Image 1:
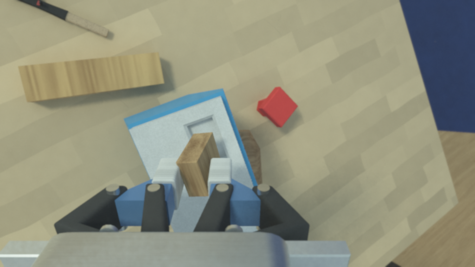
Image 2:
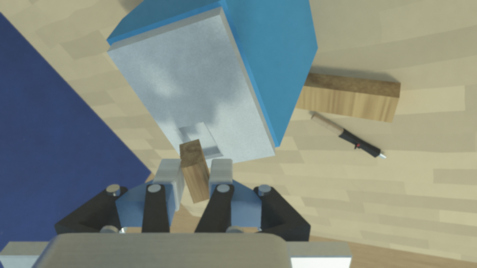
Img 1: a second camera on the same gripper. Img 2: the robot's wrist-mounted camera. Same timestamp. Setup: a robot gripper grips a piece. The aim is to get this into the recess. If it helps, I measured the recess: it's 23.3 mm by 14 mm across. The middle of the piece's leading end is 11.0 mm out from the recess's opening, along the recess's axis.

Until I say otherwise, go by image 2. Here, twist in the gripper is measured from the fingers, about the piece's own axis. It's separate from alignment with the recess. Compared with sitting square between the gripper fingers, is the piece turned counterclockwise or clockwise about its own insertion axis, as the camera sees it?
Counterclockwise
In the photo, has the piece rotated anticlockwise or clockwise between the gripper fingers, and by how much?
It has rotated 13° anticlockwise between the fingers.
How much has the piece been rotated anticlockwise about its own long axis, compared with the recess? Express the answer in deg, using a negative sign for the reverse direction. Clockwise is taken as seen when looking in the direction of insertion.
-8
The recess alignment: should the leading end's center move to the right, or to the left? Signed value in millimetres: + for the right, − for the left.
1
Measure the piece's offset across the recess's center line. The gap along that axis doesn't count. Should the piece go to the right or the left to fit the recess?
It should go to the right.
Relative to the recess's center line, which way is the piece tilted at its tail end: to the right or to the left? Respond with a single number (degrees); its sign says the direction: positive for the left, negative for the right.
-10
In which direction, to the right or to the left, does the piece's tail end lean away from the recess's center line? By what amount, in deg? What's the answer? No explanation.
10° right
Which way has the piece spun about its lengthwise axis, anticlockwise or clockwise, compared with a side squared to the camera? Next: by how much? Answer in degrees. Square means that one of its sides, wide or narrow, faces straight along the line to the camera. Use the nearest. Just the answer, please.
8° anticlockwise
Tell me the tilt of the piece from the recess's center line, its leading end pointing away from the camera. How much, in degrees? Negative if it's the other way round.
23
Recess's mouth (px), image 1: (207, 142)
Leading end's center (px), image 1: (208, 149)
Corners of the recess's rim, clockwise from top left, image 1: (186, 126), (212, 117), (227, 158), (202, 167)
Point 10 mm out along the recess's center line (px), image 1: (206, 147)
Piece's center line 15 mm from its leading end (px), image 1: (198, 168)
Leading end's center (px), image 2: (194, 158)
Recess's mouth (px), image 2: (199, 142)
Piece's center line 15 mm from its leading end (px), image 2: (197, 173)
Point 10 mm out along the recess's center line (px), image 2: (196, 157)
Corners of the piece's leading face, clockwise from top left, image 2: (179, 144), (198, 138), (209, 171), (190, 176)
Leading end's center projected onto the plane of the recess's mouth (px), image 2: (197, 142)
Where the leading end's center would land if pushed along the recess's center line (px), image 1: (209, 143)
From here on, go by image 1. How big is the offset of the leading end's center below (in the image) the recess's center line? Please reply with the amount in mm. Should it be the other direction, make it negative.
1
